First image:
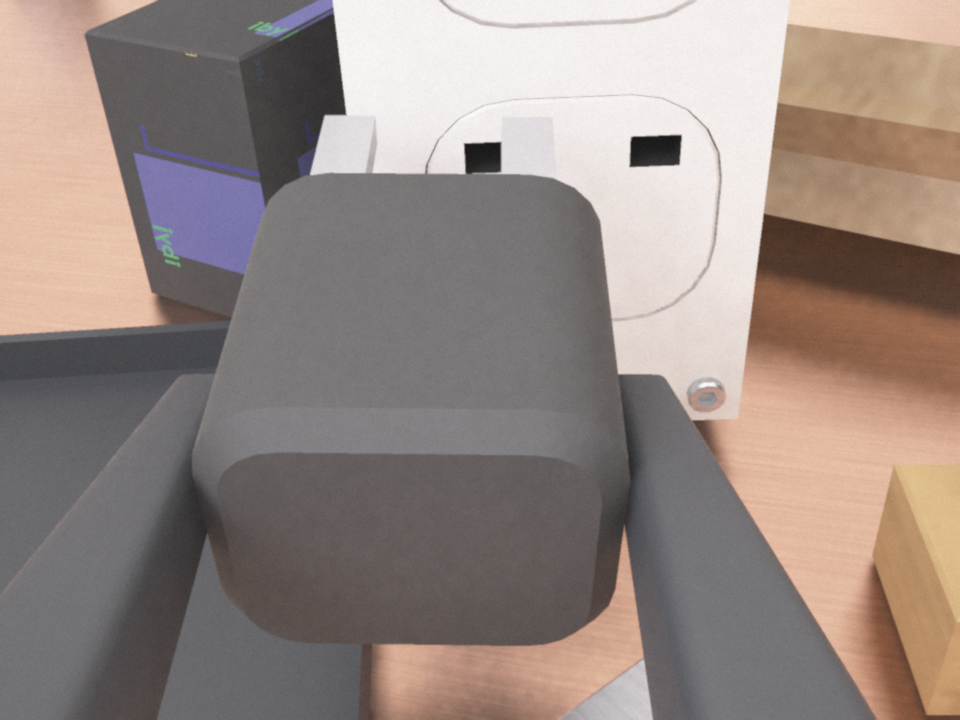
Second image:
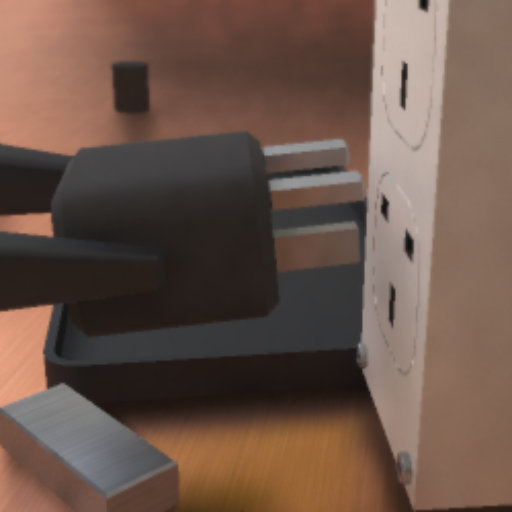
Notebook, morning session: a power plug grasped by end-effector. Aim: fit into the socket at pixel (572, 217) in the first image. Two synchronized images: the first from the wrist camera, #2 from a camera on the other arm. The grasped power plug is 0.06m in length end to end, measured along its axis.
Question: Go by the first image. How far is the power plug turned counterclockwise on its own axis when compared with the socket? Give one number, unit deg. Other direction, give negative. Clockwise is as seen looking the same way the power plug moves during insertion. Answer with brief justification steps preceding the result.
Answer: Across its tip, its midline runs from [333, 191] to [548, 193]
Matched to the socket, that would run from [334, 195] to [548, 189]
So it's rolled about 2° clockwise
Answer: -2
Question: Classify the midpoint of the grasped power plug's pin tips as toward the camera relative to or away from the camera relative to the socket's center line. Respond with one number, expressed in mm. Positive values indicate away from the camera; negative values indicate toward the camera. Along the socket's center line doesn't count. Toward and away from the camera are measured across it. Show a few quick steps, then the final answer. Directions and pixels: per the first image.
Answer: The first image: tip at [441, 192], socket at [572, 217]
The second image: tip at [357, 209], socket at [393, 270]
Let g be the gap along the axis, d the offset away from the first image's camera, and s the offset to the right in the first image
s ≈ -17.4 mm
In the first image it looks -5.9 mm out along the axis: 0.48 g + 0.87 d + 0.1 s = -5.9
In the second image it looks 7.3 mm out along the axis: 0.98 g + 0.08 d - 0.2 s = 7.3
Solving: g = 4.5 mm, d = -7.3 mm
Answer: -7.3
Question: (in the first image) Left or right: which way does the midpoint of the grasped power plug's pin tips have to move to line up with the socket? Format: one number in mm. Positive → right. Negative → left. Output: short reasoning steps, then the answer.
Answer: Tip at [441, 192], socket at [572, 217]
Gap along the axis ≈ 4.5 mm
Pushed straight in, it lands at [441, 177]
Its miss has a component of 127.9 px left
Scale that way ≈ 7.33 px/mm
Offset = 127.9 / 7.33 = 17.4 mm
Answer: 17.4
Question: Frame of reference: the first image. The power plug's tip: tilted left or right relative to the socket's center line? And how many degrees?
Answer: right, 1 degree
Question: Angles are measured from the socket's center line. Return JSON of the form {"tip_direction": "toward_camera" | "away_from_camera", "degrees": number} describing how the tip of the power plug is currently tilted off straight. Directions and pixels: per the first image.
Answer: {"tip_direction": "toward_camera", "degrees": 6}
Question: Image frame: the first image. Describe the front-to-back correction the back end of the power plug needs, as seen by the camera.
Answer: Leaning toward the camera
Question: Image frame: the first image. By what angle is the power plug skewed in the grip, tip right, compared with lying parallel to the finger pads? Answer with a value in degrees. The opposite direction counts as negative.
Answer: 1
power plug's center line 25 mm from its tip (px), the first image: [431, 313]
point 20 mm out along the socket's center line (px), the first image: [583, 295]
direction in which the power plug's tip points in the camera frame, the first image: [0.02, -0.67, 0.75]
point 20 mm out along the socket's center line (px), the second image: [293, 273]
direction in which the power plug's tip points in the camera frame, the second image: [0.99, -0.11, 0.06]
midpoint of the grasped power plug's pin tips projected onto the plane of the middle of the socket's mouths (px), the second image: [378, 209]
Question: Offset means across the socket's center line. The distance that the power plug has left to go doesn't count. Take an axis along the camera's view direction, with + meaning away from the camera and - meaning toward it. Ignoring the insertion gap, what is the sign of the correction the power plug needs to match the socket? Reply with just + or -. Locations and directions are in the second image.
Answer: -
